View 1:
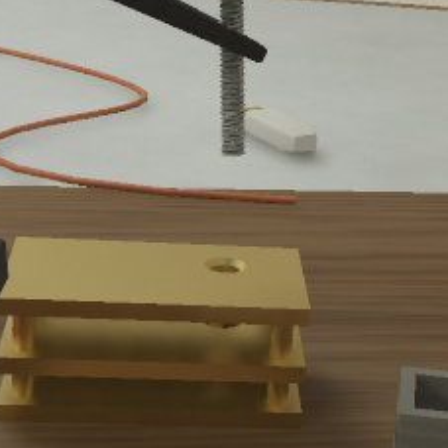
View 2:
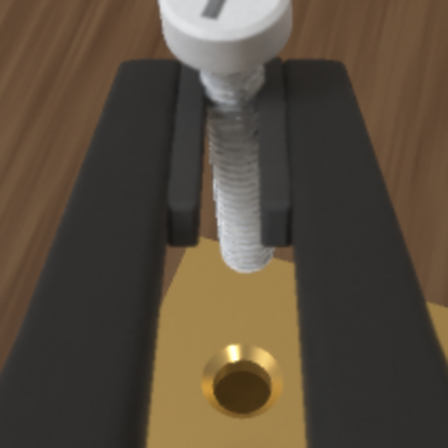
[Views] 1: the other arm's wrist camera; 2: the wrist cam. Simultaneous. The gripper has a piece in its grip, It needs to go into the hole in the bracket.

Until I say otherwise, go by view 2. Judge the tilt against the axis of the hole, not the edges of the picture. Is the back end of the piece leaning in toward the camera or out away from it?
toward
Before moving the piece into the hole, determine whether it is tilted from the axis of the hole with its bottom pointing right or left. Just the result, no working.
right
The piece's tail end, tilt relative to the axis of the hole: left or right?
left
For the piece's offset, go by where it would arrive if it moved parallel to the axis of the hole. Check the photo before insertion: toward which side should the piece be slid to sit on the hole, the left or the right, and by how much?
The left, 1 mm
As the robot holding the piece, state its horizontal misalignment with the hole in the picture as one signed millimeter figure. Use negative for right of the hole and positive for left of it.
-1 mm
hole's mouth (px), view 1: (225, 265)
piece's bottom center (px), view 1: (233, 154)
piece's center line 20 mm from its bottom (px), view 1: (232, 71)
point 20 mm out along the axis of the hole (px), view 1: (229, 187)
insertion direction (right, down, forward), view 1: [-0.08, 0.94, 0.33]
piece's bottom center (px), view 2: (247, 251)
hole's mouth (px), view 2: (242, 380)
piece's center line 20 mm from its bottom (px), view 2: (238, 143)
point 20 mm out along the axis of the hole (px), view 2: (242, 294)
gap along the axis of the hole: 29 mm
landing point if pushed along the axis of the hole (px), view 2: (247, 380)
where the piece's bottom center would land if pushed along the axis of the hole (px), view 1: (226, 266)
